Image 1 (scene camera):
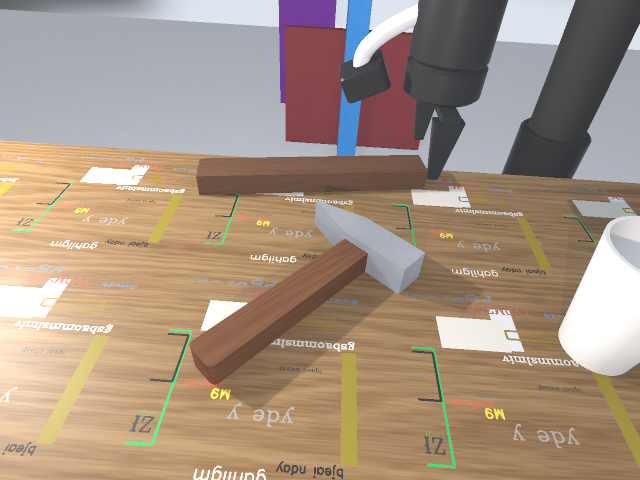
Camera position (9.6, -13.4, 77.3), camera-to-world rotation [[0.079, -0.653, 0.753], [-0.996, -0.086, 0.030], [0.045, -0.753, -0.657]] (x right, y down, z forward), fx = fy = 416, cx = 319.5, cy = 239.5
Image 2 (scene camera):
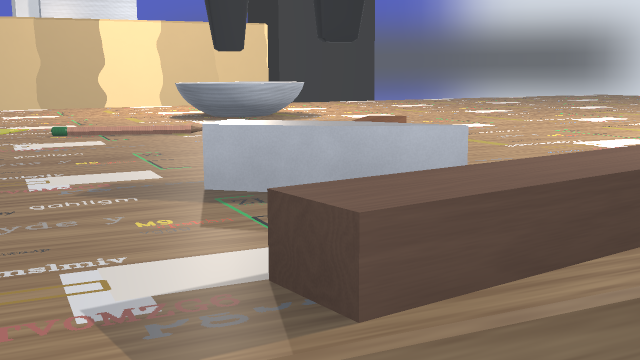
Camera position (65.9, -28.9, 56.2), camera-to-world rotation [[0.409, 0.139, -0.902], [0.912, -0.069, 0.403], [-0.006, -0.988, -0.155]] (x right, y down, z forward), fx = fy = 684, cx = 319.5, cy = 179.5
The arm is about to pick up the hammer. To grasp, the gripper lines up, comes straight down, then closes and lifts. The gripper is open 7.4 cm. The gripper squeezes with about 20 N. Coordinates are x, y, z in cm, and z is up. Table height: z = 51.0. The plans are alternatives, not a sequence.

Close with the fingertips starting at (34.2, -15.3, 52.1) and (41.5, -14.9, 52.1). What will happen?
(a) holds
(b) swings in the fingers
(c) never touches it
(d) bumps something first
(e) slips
d

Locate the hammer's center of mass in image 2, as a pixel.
(317, 154)

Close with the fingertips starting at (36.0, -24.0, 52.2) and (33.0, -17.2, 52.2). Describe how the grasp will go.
It slips out of the fingers as they lift.
